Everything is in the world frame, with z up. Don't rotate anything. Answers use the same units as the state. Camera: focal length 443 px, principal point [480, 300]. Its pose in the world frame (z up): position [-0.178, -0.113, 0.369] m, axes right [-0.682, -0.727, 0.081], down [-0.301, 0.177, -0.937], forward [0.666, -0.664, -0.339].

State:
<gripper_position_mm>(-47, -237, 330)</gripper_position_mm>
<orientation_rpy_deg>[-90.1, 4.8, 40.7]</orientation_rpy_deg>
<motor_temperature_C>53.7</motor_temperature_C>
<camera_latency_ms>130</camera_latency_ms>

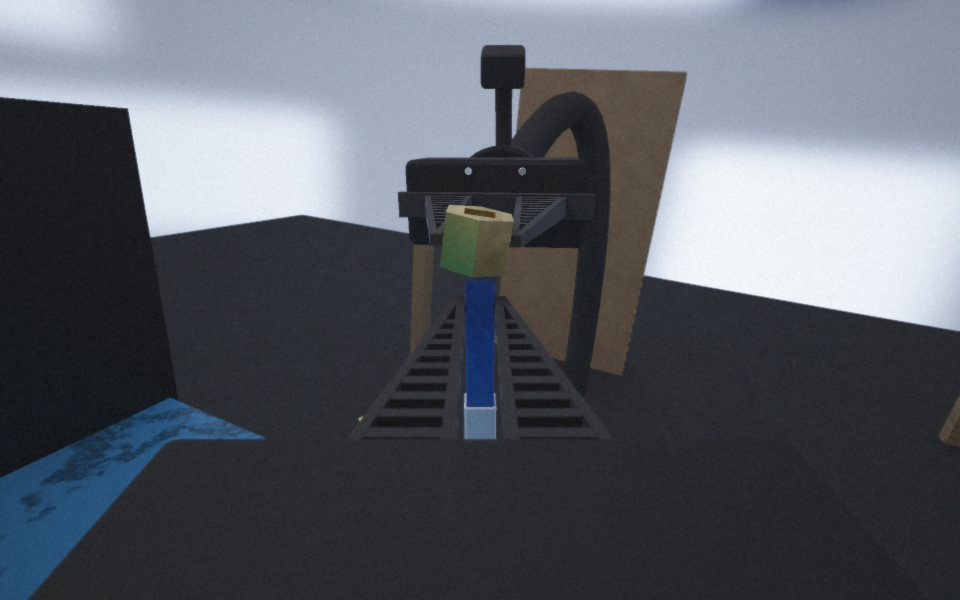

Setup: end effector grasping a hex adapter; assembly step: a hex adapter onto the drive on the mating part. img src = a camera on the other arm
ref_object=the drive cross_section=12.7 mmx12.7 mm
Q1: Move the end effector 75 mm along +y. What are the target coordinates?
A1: (-47, -162, 330)
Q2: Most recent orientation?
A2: [-90.1, 4.8, 40.7]
